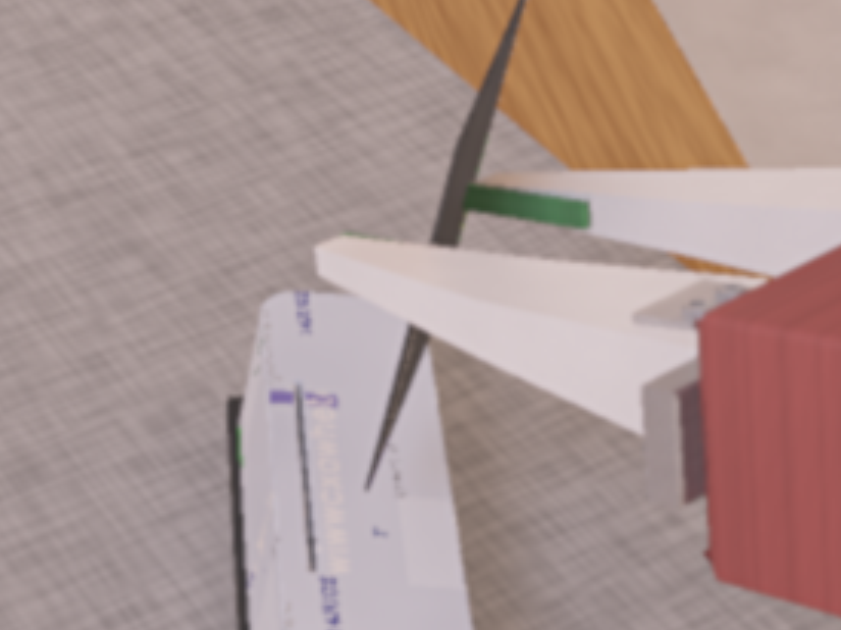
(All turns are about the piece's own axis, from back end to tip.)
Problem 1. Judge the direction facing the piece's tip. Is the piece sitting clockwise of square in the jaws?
yes
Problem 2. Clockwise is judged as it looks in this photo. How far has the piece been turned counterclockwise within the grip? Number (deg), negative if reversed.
30
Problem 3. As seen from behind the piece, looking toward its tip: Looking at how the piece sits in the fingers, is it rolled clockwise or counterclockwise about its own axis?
counterclockwise
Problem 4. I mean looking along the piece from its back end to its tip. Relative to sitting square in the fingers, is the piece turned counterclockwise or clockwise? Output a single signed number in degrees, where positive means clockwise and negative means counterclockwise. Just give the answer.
-30
